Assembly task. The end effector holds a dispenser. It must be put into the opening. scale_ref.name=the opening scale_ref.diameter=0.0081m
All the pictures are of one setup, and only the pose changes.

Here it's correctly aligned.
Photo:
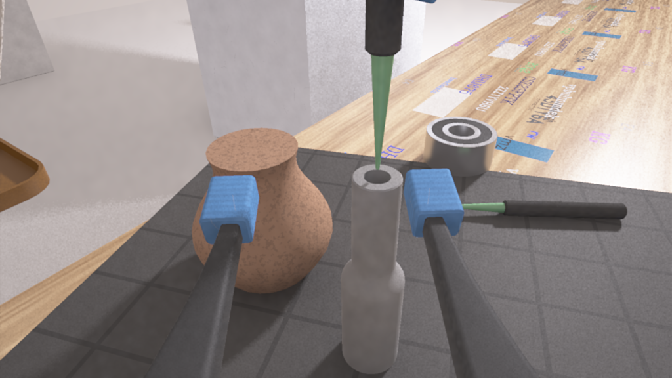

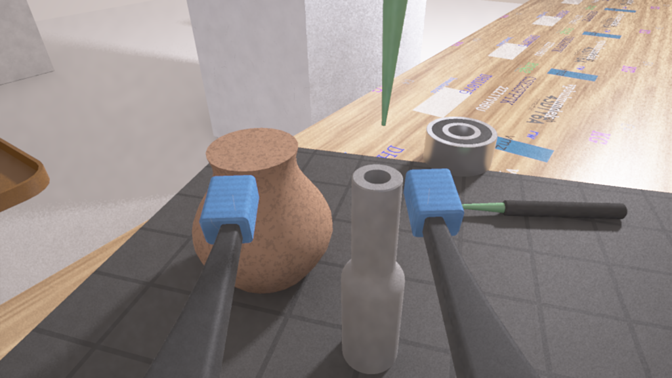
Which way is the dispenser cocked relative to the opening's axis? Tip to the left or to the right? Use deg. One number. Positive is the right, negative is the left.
-2
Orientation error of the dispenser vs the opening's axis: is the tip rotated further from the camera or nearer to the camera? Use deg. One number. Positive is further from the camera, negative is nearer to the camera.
2
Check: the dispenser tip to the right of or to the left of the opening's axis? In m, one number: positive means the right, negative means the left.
0.0011
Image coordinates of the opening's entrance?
[377, 176]
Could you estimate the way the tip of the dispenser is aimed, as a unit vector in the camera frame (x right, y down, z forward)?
[-0.02, 0.80, 0.59]

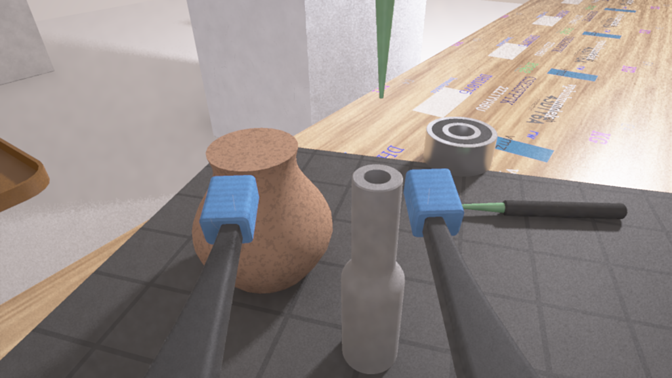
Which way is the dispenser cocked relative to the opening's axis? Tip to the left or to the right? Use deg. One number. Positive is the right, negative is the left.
0
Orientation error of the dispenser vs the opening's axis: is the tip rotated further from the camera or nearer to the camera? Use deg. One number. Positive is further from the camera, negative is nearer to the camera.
0
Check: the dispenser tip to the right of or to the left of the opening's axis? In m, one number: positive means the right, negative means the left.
0.0002
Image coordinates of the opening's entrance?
[377, 176]
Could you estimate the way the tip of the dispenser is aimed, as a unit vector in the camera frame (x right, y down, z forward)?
[0.02, 0.83, 0.56]

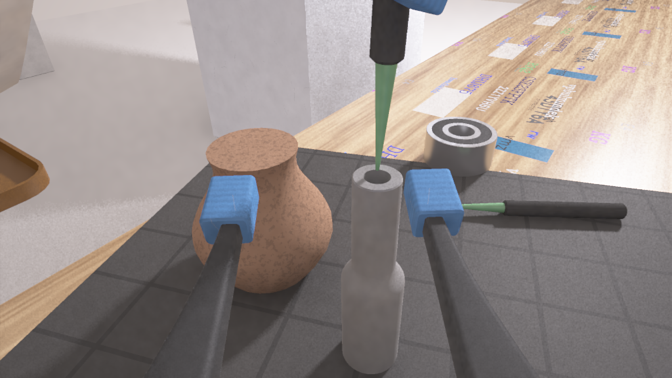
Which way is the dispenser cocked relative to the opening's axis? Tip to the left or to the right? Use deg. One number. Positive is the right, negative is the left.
-2
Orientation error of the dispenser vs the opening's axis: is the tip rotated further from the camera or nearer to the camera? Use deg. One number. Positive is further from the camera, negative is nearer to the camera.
3
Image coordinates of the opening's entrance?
[377, 176]
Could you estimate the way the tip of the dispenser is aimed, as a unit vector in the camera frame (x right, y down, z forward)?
[-0.01, 0.80, 0.60]

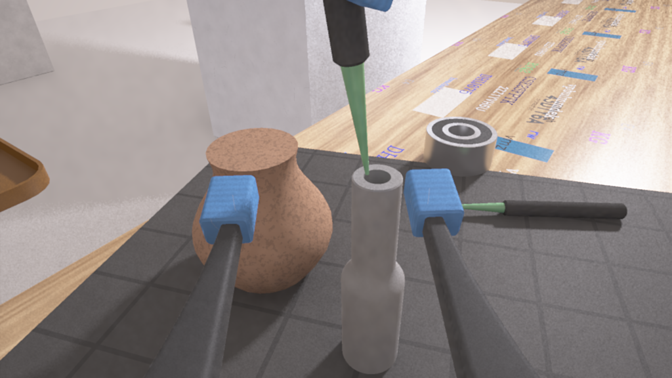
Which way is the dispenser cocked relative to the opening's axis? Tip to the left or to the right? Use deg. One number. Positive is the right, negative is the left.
8
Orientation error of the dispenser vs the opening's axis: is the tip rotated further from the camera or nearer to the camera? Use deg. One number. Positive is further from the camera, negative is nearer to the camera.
4
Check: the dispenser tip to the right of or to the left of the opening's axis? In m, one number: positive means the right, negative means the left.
-0.0029
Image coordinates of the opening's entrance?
[377, 176]
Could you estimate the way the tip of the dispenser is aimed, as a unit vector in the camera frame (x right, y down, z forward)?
[0.16, 0.79, 0.60]

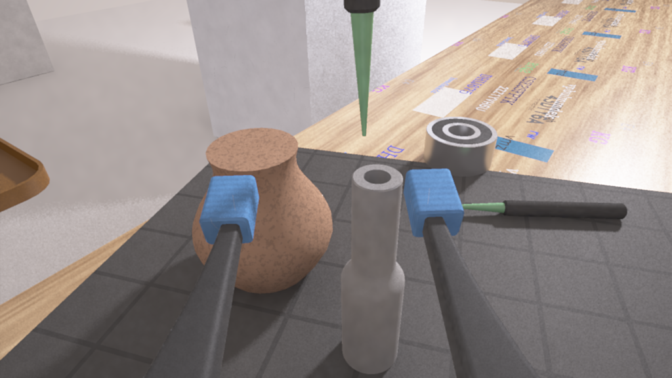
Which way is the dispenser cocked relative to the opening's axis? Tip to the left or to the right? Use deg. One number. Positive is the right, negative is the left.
2
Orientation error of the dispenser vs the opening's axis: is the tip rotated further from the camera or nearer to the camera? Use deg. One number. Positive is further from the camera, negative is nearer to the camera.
-2
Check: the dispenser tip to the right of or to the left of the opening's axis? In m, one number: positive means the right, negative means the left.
-0.0041
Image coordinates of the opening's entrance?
[377, 176]
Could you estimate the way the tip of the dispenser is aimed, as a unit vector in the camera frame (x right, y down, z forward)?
[0.05, 0.85, 0.52]

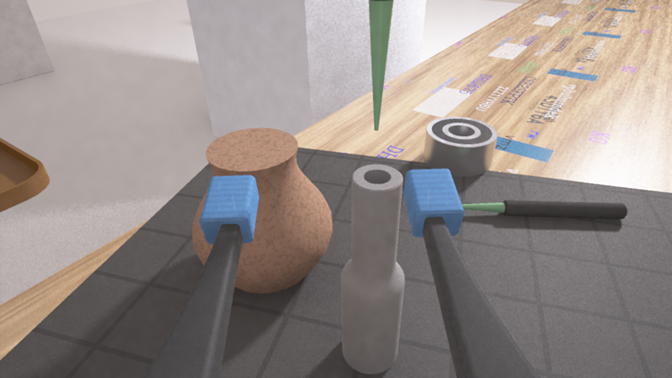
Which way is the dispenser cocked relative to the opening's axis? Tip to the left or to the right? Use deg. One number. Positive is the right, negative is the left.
0
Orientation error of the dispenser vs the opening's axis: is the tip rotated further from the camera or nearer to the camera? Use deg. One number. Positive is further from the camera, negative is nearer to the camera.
0
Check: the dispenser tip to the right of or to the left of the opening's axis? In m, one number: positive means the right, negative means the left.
-0.0008
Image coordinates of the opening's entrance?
[377, 176]
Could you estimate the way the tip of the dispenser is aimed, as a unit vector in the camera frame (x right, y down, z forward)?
[0.02, 0.83, 0.55]

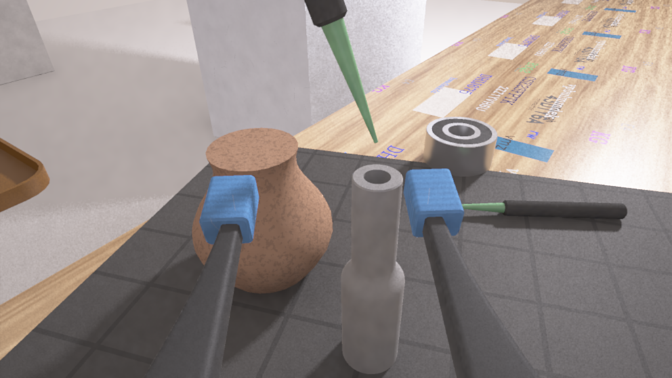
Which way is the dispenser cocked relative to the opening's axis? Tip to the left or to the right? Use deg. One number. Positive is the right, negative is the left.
21
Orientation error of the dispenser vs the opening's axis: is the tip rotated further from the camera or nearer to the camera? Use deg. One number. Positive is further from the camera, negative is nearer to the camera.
-6
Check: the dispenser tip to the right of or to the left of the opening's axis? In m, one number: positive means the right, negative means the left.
-0.0007
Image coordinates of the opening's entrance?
[377, 176]
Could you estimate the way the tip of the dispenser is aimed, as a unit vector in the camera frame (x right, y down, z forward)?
[0.36, 0.84, 0.40]
